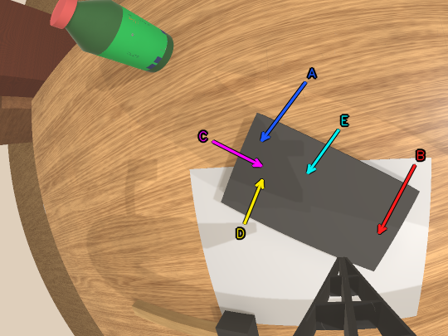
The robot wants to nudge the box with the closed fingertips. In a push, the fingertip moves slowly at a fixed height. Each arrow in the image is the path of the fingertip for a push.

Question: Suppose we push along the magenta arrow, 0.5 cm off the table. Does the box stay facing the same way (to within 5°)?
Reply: Yes.
